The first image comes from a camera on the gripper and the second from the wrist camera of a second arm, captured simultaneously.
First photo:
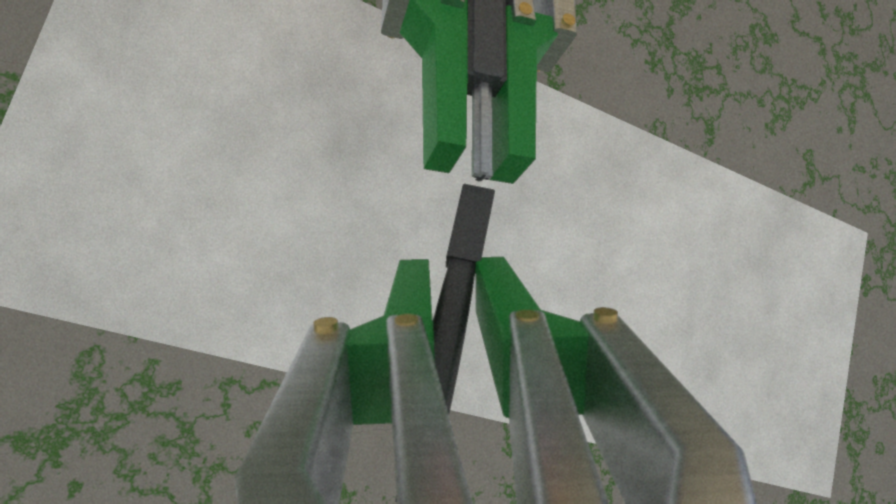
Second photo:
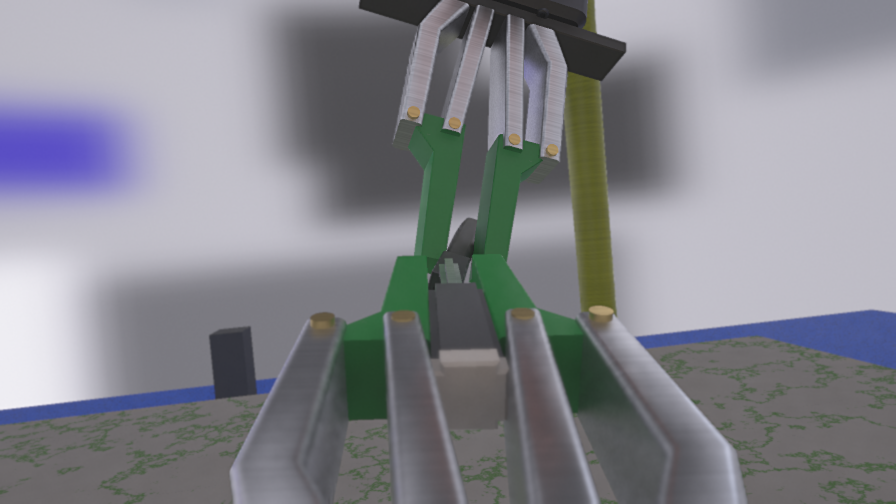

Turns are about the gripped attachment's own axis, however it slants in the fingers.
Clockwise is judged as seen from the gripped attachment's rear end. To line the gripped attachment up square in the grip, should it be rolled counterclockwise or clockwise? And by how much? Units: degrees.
0°

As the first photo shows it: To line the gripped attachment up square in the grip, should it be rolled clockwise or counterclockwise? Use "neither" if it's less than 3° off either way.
neither
